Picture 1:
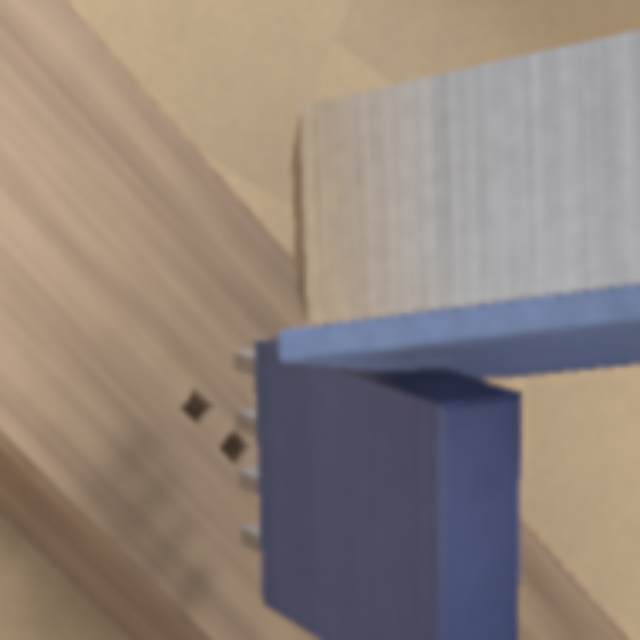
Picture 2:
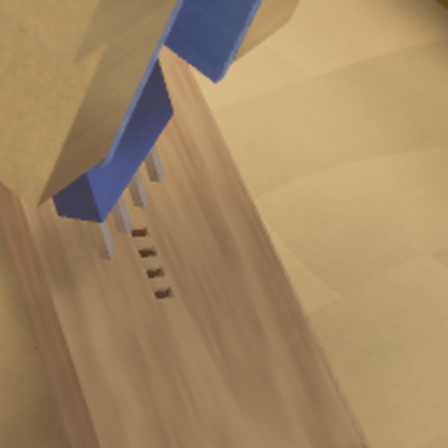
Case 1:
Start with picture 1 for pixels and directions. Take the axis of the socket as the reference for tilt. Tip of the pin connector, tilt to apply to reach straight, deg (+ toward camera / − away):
7°
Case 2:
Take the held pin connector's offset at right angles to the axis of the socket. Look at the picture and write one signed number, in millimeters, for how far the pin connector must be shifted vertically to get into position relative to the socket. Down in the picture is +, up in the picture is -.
+1.2 mm
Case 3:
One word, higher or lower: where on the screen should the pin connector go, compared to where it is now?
lower
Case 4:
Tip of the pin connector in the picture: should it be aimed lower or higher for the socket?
lower
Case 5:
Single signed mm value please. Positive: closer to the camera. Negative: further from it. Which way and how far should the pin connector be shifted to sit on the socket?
-2.4
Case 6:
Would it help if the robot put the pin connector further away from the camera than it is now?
Yes
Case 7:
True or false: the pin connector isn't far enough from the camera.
True
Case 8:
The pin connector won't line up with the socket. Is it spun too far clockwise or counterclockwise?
It's spun 39° too far clockwise.
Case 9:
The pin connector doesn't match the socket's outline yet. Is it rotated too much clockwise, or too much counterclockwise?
It's rotated too much clockwise.
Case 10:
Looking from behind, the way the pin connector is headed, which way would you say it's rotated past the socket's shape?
Clockwise.
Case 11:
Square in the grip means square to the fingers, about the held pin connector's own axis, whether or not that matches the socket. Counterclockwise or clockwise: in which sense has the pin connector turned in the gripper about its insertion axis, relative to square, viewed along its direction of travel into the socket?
Counterclockwise
